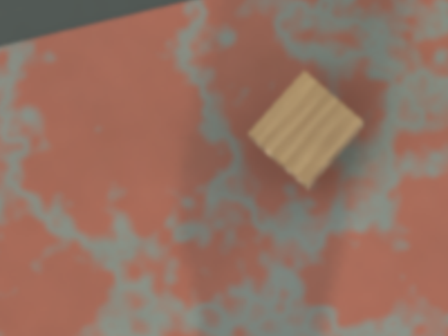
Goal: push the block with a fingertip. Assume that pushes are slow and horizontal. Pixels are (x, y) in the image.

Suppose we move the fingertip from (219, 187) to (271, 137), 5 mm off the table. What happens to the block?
It slides, and turns clockwise by about 25° (seen from above).
